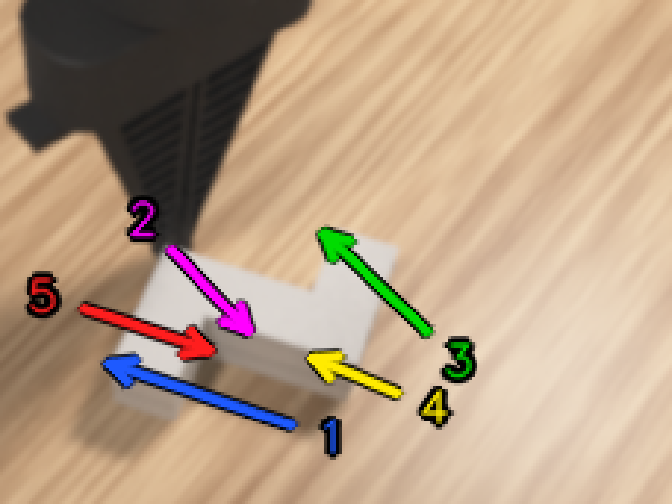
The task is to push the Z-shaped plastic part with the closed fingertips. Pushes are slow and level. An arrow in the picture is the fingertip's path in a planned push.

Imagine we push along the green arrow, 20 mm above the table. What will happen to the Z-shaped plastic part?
It slides, and turns counterclockwise by about 35° (seen from above).
